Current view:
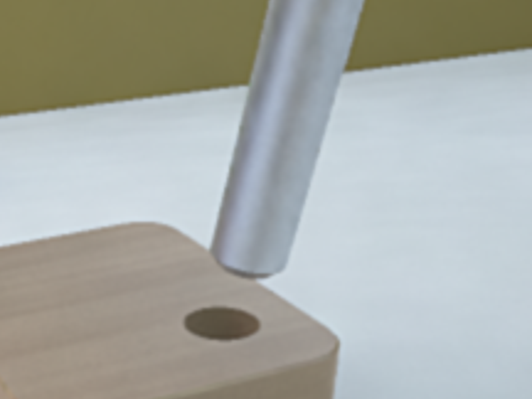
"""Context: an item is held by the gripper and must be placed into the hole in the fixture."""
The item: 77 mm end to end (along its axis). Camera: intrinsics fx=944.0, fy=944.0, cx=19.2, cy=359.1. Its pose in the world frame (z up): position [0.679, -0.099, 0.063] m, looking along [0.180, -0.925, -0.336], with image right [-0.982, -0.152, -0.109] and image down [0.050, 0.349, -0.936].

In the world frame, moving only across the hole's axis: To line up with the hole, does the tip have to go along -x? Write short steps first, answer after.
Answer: Move right ≈ -2.6 mm, along [-0.99, 0.07, -0.09]
Move farther from the camera ≈ 3.1 mm, along [-0.08, -0.99, 0.14]
x: -2.6 × -0.99 + 3.1 × -0.08 = 2.3 mm
So: no
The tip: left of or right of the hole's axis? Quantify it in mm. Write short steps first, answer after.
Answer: Tip at [245, 268], hole at [221, 323]
Gap along the axis ≈ 9.5 mm
Pushed straight in, it lands at [240, 334]
Its miss has a component of 19.7 px right
Scale that way ≈ 7.69 px/mm
Offset = 19.7 / 7.69 = 2.6 mm
So: 2.6 mm right
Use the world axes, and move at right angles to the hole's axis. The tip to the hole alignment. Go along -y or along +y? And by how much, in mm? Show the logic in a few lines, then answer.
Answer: Move right ≈ -2.6 mm, along [-0.99, 0.07, -0.09]
Move farther from the camera ≈ 3.1 mm, along [-0.08, -0.99, 0.14]
y: -2.6 × 0.07 + 3.1 × -0.99 = -3.3 mm
So: 3.3 mm -y
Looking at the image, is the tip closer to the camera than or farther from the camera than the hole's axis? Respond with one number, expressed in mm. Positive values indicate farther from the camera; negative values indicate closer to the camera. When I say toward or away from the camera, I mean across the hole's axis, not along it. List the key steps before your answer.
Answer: Tip at [245, 268], hole at [221, 323]
Gap along the axis ≈ 9.5 mm
Pushed straight in, it lands at [240, 334]
Its miss has a component of 10.6 px closer to the camera
Scale that way ≈ 3.39 px/mm
Offset = 10.6 / 3.39 = 3.1 mm
So: -3.1
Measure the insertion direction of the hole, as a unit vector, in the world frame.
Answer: [0.08, -0.14, -0.99]
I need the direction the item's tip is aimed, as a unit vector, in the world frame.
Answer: [0.25, -0.13, -0.96]
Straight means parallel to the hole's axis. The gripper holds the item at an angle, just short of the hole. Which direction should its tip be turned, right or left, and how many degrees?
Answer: Right, 10 degrees
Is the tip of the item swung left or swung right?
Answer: It's swung left.
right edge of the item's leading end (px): [271, 273]
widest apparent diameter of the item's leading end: 54 px
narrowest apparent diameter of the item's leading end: 19 px
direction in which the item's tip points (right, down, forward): [-0.13, 0.86, 0.49]
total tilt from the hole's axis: 10°
